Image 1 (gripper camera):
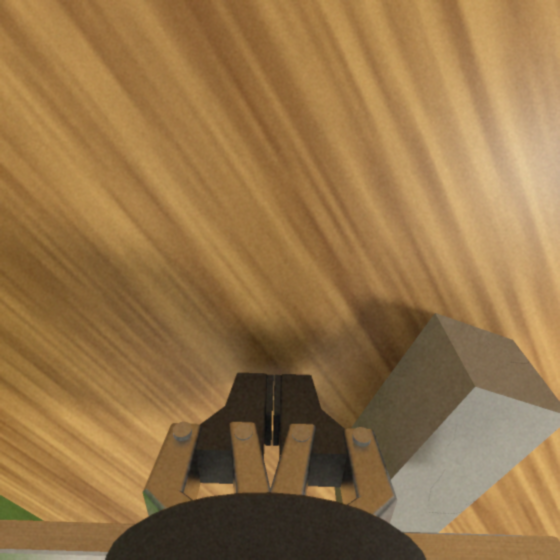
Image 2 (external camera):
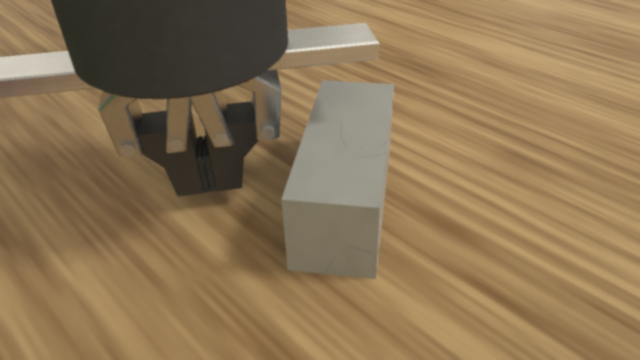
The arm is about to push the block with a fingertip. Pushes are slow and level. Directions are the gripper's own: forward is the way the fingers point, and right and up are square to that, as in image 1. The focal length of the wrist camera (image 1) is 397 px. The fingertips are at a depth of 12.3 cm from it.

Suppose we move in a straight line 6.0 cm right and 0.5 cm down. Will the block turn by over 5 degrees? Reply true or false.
true
